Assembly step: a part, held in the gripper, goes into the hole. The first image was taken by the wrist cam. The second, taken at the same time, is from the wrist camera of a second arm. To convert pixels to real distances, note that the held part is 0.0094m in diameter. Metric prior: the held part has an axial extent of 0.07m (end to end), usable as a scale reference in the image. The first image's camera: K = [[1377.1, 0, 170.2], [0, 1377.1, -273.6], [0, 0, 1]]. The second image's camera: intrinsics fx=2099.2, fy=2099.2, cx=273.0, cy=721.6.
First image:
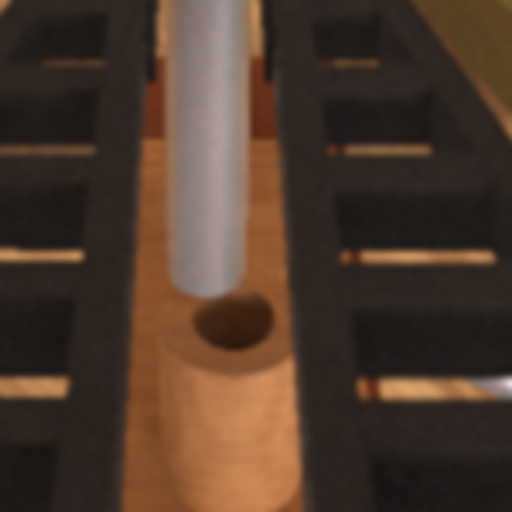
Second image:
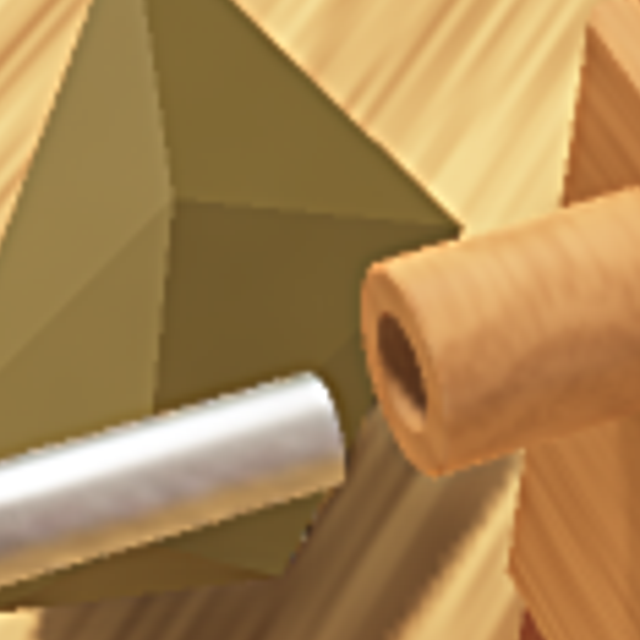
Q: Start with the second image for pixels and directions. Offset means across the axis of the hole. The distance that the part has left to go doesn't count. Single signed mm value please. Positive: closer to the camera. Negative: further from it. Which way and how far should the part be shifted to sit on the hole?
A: -2.2
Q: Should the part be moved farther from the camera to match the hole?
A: Yes
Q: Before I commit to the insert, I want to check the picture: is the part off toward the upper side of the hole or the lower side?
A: It's off toward the lower side in the picture.
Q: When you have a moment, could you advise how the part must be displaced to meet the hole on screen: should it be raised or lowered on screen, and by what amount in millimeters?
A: Raised, 2.4 mm
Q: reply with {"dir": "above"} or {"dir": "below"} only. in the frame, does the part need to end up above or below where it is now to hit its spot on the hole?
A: {"dir": "above"}
